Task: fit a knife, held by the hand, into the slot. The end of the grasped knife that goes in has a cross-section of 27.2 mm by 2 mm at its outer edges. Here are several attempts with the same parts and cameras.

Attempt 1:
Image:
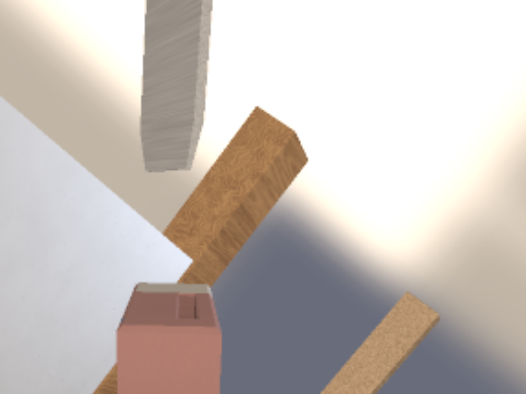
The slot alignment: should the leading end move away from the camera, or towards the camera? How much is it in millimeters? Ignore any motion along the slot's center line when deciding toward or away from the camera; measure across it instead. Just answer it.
Towards, 2 mm
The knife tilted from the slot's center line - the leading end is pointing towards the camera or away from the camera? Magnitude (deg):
Towards, 4°
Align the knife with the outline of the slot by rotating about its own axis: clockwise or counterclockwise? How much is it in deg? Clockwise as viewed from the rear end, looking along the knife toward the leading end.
Clockwise, 24°

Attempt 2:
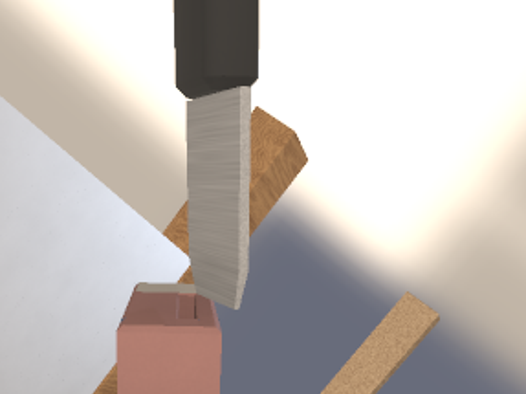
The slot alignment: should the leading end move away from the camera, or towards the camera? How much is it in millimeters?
0 mm
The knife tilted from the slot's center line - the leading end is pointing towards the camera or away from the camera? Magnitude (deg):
0°
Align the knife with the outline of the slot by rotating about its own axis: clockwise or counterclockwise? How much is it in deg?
Clockwise, 20°

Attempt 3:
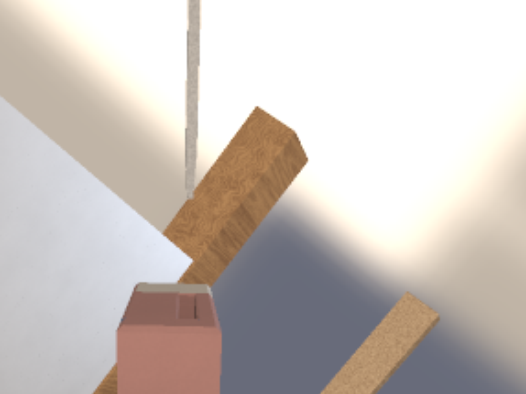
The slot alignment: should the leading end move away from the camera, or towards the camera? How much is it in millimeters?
0 mm
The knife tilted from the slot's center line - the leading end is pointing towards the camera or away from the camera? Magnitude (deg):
0°
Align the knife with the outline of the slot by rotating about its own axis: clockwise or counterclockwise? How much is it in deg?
0°

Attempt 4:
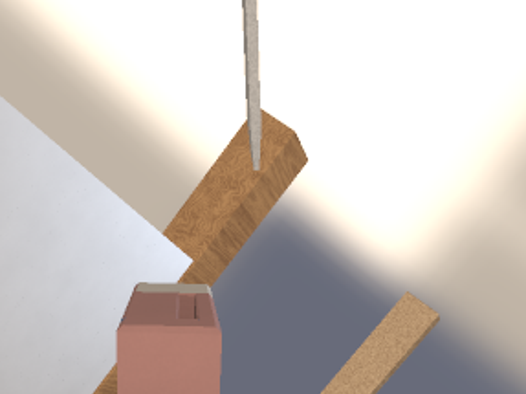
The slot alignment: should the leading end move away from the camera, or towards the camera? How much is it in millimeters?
Towards, 11 mm
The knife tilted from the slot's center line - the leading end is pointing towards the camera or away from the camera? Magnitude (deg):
Away, 9°
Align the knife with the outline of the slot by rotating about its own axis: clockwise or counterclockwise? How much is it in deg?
Counterclockwise, 4°

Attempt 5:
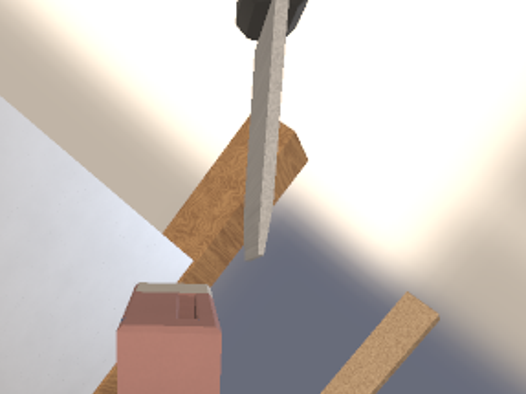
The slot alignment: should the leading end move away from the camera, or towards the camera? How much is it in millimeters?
Away, 15 mm
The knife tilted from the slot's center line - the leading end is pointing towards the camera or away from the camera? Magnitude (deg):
Towards, 10°
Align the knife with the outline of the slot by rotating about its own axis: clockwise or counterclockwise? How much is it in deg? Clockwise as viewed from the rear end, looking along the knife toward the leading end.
0°

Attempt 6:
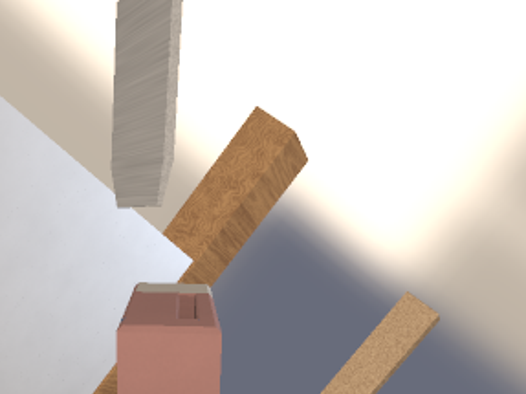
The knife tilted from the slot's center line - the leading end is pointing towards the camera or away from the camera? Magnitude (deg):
Towards, 6°
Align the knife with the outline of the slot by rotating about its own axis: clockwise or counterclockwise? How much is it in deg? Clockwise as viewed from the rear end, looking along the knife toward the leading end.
Clockwise, 26°
